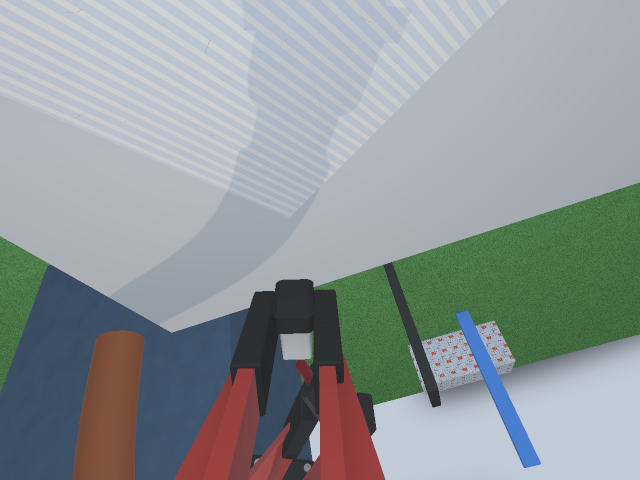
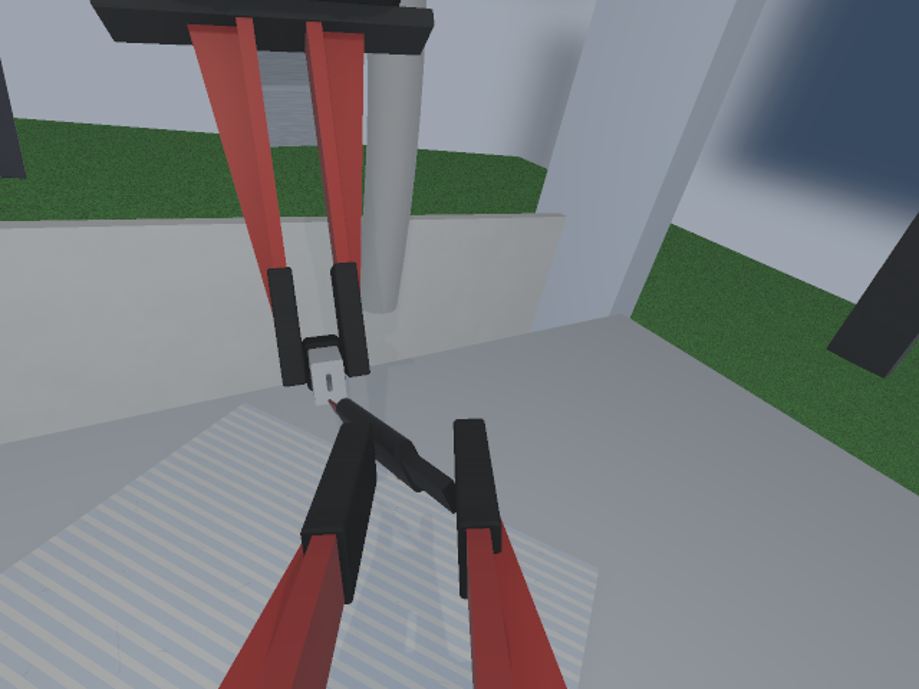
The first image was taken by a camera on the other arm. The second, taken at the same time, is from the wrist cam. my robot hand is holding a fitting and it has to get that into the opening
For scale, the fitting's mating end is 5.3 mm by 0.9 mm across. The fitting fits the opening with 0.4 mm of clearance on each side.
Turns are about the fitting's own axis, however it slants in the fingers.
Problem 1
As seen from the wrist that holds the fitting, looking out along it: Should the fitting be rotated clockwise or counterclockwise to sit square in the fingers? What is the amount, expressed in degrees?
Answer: 22.0 degrees clockwise
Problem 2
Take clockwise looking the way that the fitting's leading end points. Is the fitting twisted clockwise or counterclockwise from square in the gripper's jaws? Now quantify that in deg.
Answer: 22.0 degrees counterclockwise
